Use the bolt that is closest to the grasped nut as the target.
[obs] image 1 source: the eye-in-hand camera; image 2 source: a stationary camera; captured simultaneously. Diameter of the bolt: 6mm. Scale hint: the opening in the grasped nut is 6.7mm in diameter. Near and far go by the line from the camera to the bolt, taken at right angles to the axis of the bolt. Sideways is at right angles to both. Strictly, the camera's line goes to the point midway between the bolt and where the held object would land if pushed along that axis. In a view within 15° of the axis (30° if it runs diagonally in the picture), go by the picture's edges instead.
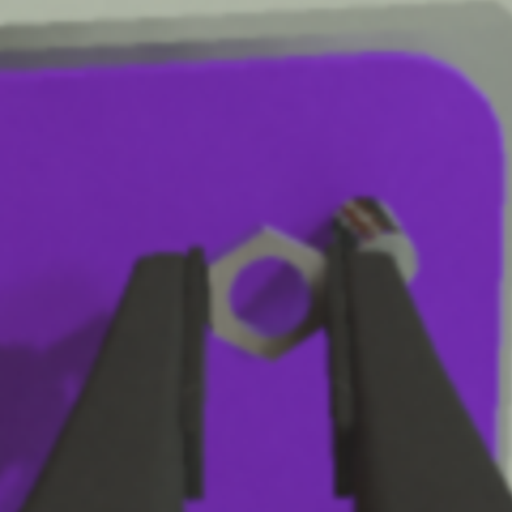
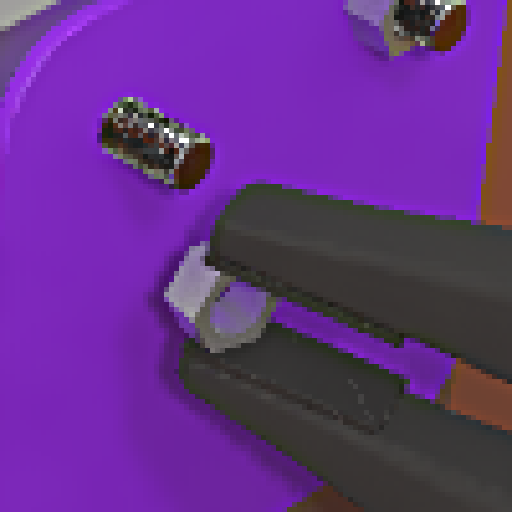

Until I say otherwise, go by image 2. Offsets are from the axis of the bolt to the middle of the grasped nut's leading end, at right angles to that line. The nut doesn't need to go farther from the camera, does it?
No, it doesn't.

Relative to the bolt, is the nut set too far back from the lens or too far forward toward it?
Too far back from the lens, 7.1 mm.

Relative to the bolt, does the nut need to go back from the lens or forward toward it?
Forward toward the lens, 7.1 mm.

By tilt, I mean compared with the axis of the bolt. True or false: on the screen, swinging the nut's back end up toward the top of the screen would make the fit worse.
False

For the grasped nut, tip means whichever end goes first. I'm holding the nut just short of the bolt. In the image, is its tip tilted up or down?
Up

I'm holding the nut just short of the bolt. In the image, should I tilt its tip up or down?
Down

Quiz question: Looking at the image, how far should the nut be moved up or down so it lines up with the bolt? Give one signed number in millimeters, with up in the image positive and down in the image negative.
+8.9 mm

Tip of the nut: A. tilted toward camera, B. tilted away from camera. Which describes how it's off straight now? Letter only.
B

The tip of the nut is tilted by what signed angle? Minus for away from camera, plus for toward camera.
-10°

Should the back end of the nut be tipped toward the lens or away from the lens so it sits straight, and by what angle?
Away from the lens, 10°
